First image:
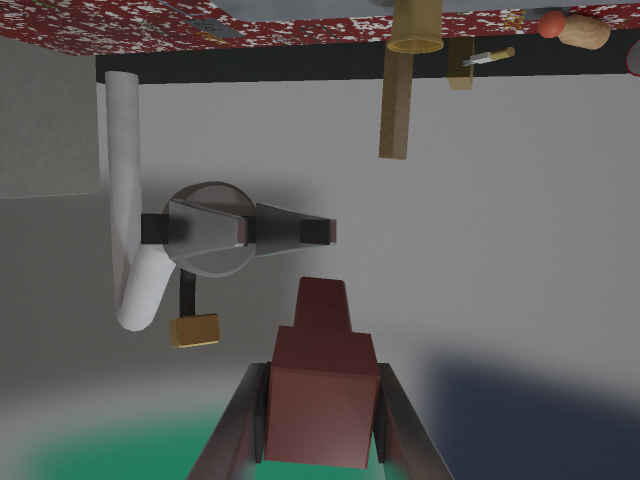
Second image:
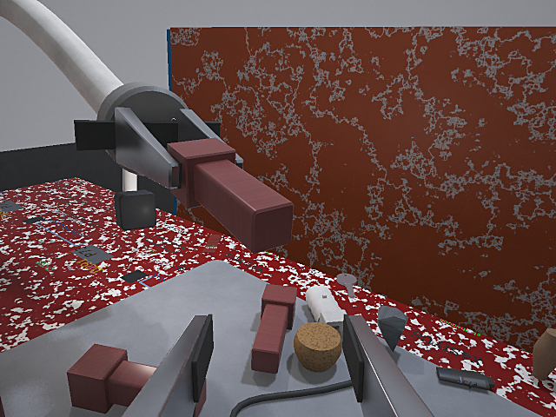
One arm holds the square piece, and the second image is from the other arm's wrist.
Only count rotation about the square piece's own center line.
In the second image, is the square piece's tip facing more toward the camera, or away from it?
toward

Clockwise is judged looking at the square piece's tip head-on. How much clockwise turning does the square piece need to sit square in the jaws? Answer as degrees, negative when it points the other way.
5.7

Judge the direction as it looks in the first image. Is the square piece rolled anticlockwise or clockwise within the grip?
clockwise

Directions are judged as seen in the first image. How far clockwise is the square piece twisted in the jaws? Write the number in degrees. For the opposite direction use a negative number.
5.7

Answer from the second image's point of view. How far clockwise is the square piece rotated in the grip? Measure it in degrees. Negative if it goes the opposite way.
-5.7
